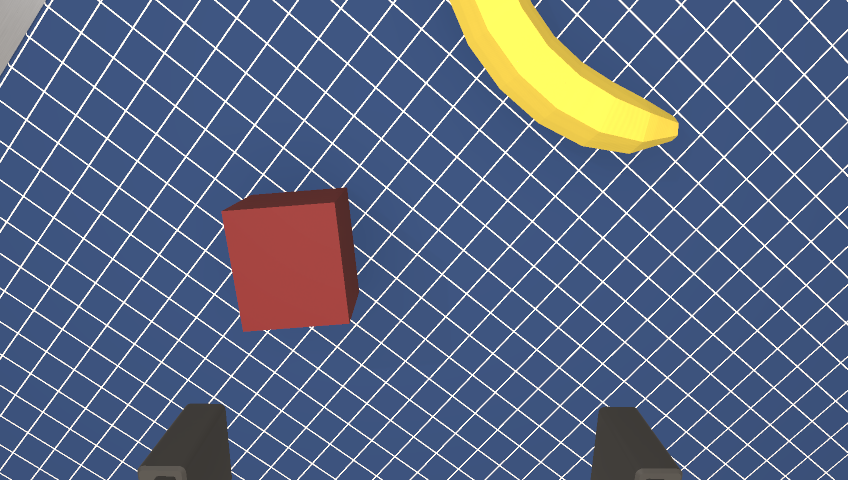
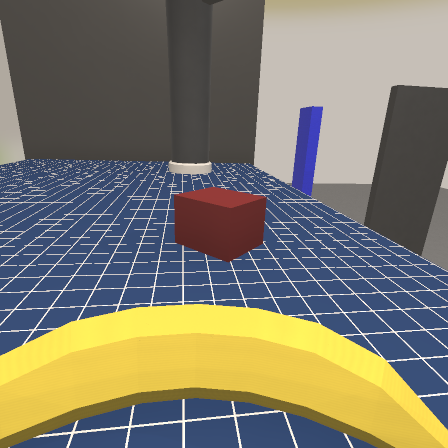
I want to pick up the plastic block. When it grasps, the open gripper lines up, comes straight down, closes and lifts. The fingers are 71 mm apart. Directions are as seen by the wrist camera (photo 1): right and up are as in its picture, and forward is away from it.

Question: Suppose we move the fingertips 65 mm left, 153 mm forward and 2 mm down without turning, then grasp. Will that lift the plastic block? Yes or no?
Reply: No

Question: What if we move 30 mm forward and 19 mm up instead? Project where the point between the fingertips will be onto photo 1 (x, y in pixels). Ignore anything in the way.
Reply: [415, 322]

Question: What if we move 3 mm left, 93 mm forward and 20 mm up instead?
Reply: [409, 291]

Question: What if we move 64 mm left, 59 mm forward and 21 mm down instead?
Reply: [209, 435]

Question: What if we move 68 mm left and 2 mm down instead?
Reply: [65, 453]

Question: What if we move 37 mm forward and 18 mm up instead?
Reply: [415, 322]

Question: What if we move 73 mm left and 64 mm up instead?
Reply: [39, 113]
